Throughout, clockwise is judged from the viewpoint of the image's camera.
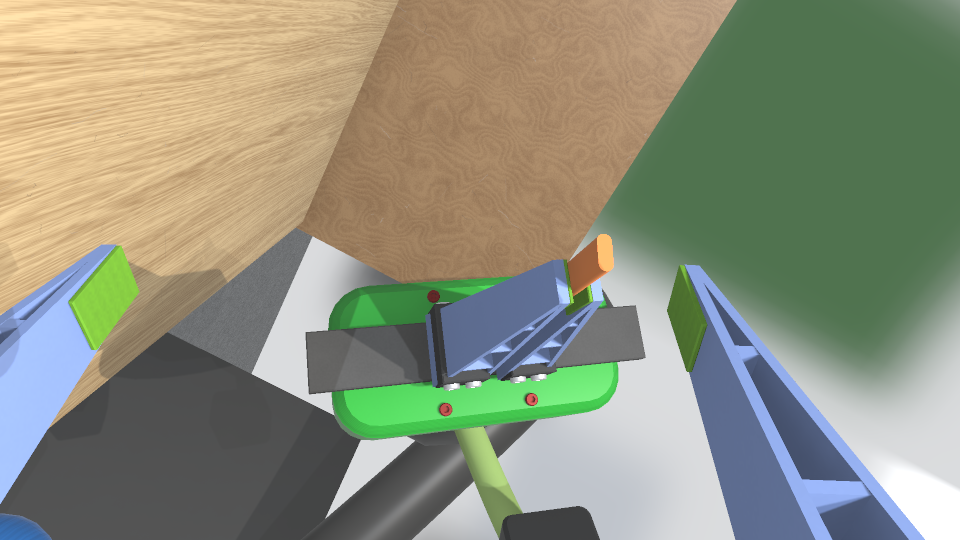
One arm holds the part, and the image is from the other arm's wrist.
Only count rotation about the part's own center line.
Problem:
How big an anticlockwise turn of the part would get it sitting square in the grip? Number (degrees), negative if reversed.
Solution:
6
